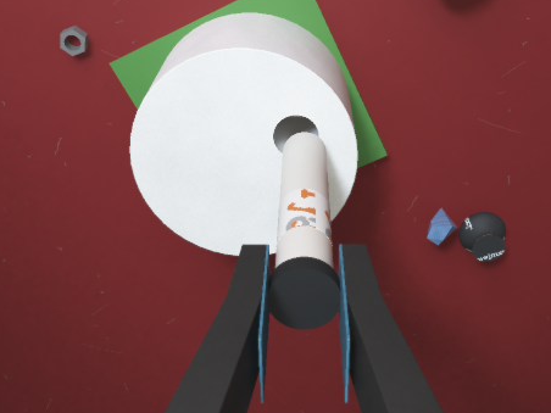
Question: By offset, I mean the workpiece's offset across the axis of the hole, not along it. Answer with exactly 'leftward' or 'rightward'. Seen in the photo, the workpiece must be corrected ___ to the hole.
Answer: leftward

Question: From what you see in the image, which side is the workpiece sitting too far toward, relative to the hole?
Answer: The right

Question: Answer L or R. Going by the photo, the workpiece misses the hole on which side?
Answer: R

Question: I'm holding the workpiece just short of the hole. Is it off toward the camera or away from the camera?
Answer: It's off away from the camera.
